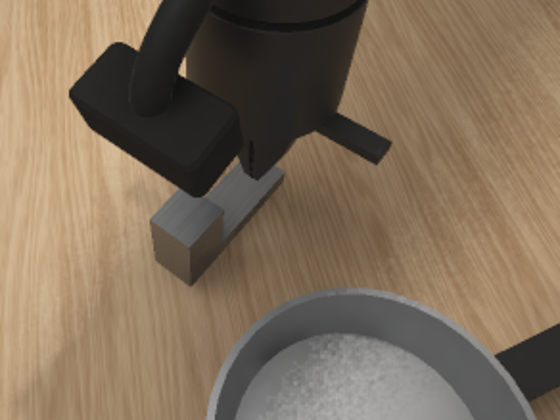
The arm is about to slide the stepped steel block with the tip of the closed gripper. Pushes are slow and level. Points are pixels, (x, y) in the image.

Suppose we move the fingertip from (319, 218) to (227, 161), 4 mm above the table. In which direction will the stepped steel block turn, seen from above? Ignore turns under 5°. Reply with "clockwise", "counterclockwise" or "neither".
counterclockwise
